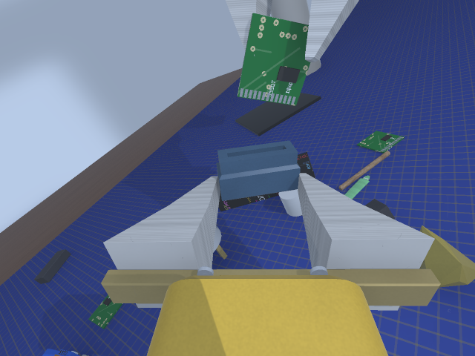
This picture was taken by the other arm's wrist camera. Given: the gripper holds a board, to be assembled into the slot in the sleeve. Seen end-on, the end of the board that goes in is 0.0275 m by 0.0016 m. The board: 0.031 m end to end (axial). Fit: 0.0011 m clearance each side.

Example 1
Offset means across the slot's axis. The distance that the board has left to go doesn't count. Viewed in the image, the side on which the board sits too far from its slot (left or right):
Right

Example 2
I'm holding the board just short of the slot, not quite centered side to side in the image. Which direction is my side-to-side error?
Rightward.

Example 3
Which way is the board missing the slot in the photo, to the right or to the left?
It's missing it to the right.

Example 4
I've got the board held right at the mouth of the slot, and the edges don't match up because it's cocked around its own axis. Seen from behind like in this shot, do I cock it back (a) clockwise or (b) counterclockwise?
b

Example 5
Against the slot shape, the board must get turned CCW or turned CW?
CCW

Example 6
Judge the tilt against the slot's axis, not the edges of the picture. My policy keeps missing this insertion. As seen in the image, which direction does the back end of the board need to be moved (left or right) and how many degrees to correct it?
Left, 14 degrees

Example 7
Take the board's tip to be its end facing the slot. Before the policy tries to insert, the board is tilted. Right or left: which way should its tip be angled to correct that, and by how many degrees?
Right, 14 degrees

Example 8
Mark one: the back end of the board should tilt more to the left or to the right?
left

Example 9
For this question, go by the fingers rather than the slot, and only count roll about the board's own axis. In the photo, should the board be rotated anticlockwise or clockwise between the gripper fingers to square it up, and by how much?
It should be rotated 31° clockwise between the fingers.

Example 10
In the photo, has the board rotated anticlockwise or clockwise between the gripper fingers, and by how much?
It has rotated 31° anticlockwise between the fingers.

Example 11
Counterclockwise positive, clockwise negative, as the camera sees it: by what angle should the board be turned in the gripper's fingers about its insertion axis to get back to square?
-31°

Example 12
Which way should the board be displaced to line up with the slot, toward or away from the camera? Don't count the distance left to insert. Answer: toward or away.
toward
